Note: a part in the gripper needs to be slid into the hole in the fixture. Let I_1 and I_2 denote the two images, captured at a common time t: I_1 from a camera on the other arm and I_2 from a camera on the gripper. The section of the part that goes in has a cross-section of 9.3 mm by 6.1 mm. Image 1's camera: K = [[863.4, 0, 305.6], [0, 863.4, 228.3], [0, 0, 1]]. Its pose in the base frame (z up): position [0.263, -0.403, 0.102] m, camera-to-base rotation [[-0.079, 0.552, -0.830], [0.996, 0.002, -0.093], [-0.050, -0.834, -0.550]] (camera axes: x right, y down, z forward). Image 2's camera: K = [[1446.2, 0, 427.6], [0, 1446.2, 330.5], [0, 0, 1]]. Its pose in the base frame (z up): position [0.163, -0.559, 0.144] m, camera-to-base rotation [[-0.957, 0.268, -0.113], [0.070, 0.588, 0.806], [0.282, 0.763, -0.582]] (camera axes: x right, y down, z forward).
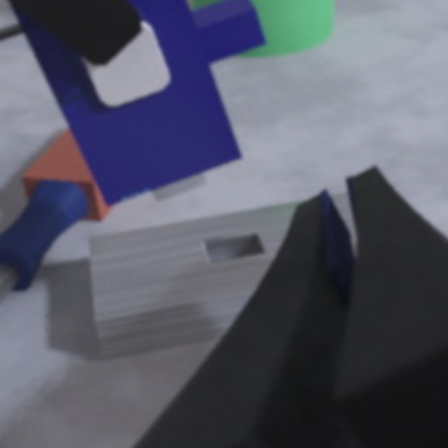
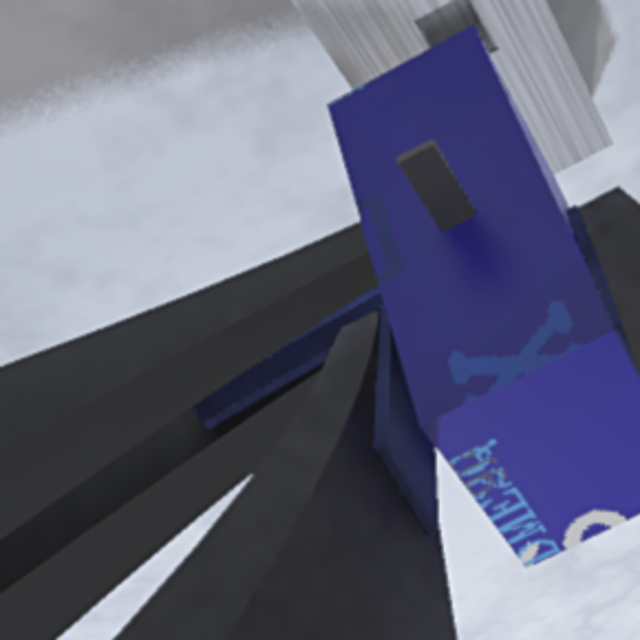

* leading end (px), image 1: (180, 184)
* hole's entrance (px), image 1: (234, 246)
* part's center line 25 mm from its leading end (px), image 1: (126, 55)
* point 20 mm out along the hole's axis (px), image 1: (223, 154)
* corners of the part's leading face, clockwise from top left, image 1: (154, 185), (201, 168), (206, 184), (157, 201)
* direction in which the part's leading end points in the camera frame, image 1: [0.25, 0.78, 0.57]
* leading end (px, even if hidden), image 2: (433, 113)
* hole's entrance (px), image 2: (456, 36)
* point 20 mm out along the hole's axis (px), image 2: (505, 144)
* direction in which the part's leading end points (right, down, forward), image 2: [-0.21, -0.64, 0.74]
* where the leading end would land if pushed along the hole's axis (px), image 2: (391, 12)
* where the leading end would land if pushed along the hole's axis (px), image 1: (193, 270)
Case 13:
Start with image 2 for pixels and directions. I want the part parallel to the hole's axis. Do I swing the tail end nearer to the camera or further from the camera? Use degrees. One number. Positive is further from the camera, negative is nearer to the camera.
12
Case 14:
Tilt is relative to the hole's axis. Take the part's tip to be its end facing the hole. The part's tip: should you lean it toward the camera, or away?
toward
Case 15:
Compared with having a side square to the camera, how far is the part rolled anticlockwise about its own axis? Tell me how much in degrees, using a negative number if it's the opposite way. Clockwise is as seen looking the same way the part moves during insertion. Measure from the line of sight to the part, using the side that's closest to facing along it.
8
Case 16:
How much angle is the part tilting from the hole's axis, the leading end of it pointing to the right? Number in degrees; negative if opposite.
1
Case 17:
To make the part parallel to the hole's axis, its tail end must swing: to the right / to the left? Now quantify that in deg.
right, 1 degree
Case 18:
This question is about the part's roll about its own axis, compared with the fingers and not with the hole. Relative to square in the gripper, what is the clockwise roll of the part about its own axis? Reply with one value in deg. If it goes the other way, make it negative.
0
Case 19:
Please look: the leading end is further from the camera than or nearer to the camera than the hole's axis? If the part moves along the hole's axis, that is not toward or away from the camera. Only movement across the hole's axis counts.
nearer
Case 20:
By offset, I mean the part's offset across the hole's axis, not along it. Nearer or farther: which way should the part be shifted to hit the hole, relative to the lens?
Farther
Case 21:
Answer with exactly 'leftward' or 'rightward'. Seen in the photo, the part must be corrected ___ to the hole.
rightward
